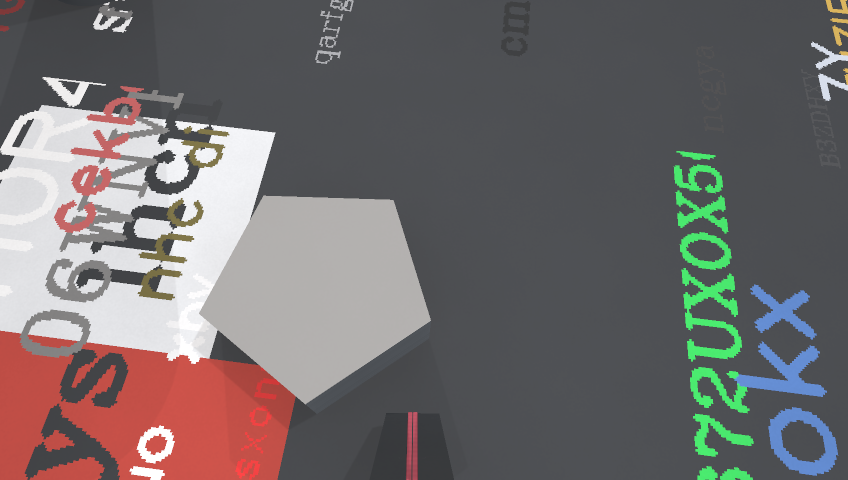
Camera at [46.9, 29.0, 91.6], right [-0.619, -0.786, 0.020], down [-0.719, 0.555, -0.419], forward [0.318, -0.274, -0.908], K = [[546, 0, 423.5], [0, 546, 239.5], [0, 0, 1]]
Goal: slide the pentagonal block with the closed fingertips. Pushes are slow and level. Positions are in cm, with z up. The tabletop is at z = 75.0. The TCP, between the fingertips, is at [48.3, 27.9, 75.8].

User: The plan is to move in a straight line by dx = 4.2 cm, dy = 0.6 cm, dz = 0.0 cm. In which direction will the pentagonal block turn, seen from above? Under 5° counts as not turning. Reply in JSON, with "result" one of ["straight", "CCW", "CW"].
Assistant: {"result": "CW"}

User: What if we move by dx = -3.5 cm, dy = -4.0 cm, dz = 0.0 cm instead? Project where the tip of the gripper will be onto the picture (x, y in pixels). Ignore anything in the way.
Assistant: [604, 432]
